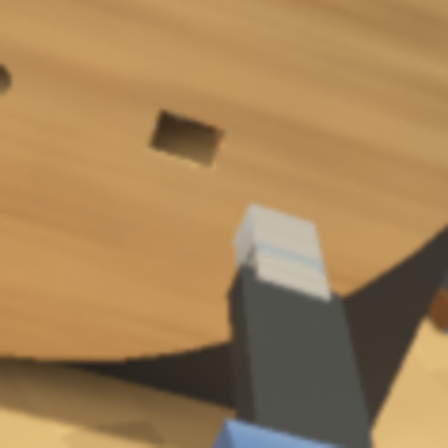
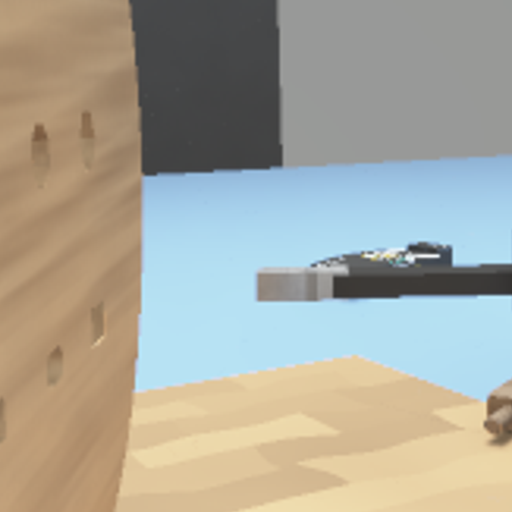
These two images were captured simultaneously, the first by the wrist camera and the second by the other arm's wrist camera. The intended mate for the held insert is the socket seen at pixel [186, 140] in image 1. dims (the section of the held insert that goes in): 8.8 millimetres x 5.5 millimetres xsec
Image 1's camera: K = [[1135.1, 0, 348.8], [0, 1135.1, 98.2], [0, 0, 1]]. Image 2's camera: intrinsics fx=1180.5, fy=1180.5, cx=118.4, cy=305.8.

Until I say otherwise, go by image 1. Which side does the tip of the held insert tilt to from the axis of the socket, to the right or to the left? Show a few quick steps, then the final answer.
Tip at (273, 230)
30 mm back along its center line: (296, 378)
If it were straight, that would be at (275, 371)
The difference has a component of 21.6 px to the right
At about 9.7 px/mm, that's 21.6 / 9.7 = 2.2 mm
Its rear end leans asin(2.2 / 30) = 4° that way, so its tip points to the left
So: left
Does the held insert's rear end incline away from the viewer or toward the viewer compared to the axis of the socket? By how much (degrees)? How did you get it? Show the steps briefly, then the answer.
If it were straight, the held insert would be seen about 29° from end-on
It's seen about 31° from end-on
Its rear end leans 31 - 29 = 2° away from the viewer, so its tip points toward the viewer
So: away, 2 degrees
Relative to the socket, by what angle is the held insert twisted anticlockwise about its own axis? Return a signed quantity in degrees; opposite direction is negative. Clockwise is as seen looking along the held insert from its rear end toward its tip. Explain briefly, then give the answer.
Across its tip, its midline runs from (243, 220) to (303, 239)
Matched to the socket, that would run from (242, 222) to (304, 238)
So it's rolled about 3° clockwise
So: -3
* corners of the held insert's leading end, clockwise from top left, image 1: (251, 203), (311, 223), (295, 256), (235, 237)
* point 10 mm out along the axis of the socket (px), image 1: (182, 169)
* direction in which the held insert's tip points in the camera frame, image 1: [-0.14, -0.41, 0.90]
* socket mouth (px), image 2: (98, 323)
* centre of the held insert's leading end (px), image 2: (256, 284)
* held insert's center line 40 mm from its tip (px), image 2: (470, 280)
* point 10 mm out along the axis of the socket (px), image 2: (150, 323)
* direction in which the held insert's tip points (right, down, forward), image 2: [-0.99, 0.02, 0.14]
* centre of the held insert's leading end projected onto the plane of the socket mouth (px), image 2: (110, 286)
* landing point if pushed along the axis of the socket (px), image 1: (272, 137)
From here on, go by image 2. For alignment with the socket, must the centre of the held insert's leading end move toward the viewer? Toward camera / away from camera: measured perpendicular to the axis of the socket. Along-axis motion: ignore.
yes
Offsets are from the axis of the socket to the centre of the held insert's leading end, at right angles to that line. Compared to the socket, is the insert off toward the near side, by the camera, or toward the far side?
Toward the far side, 10.8 mm.
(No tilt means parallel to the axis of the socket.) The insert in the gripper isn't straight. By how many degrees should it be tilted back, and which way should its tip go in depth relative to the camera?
5°, tip away from the camera
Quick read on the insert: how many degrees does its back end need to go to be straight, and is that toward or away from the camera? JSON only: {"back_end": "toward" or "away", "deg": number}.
{"back_end": "toward", "deg": 5}
